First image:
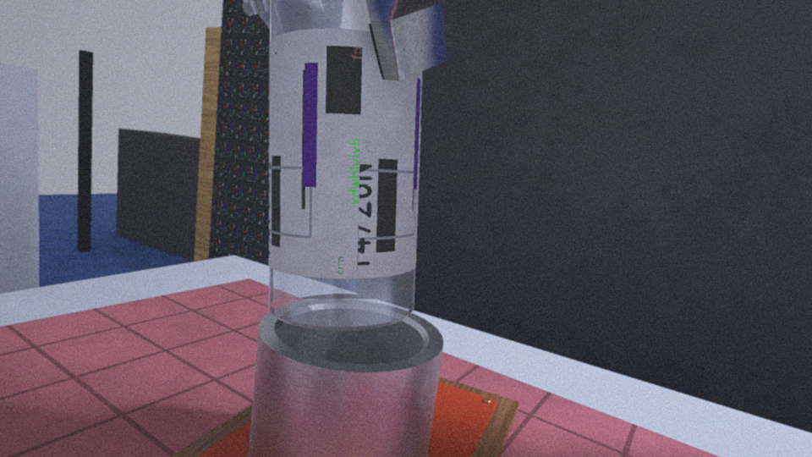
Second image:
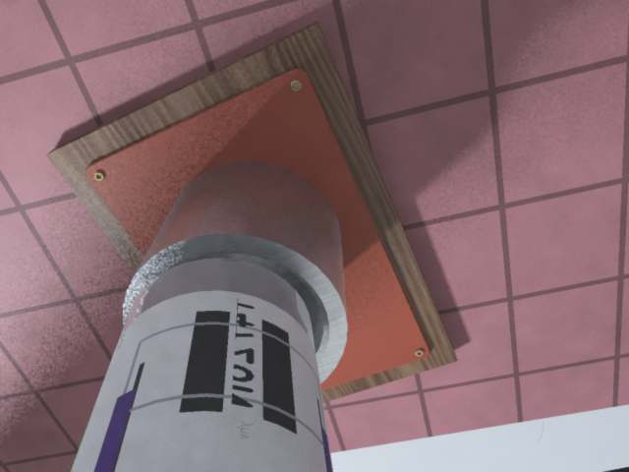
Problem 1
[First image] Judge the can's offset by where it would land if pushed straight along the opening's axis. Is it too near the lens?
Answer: Yes

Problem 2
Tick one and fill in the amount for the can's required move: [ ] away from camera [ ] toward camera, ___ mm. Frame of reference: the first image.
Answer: Away from camera, 7 mm

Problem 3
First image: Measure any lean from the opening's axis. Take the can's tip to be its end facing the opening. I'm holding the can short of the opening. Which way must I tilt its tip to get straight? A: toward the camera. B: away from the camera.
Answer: B

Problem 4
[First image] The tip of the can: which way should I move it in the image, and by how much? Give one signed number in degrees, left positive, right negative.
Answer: 5°

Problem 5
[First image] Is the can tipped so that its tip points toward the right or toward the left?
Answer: Its tip points toward the right.

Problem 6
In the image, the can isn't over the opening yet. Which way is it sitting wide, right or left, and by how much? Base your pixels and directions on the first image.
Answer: Left, 5 mm

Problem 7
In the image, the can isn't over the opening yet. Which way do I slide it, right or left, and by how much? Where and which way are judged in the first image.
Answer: Right, 5 mm
